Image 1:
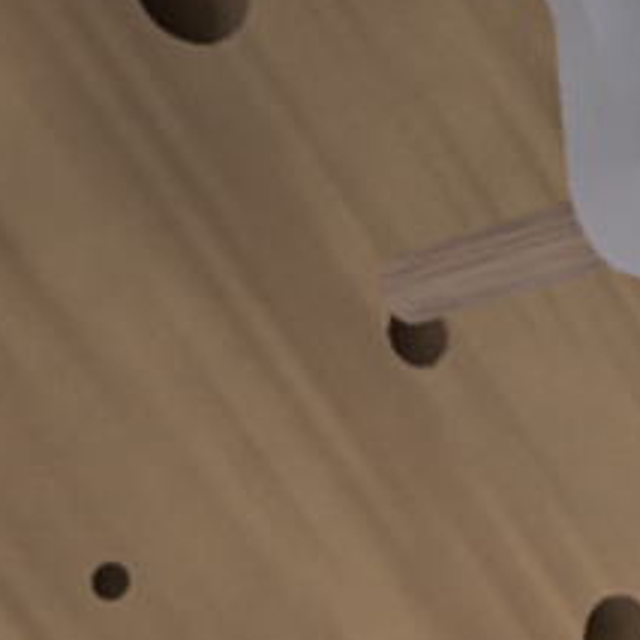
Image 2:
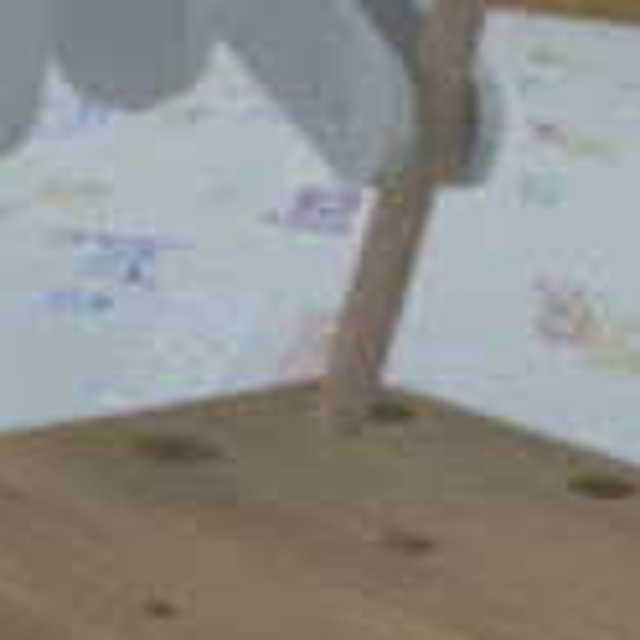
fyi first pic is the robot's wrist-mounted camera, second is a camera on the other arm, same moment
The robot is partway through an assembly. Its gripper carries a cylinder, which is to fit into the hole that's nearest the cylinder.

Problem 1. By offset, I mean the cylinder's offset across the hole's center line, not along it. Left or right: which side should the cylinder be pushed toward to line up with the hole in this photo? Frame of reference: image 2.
right
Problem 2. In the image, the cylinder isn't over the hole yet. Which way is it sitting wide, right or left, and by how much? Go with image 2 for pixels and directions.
Left, 8.2 mm
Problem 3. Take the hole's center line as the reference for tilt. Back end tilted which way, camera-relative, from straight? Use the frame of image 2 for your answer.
Away from the camera.
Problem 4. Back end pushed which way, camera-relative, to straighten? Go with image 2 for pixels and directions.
Toward the camera.
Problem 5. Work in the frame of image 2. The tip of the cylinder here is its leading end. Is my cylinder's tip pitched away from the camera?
No.
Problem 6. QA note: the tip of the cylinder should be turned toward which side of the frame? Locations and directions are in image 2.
Right
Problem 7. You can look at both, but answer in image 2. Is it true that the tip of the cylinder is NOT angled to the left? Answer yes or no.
no
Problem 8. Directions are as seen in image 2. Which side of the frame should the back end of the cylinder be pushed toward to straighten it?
Left
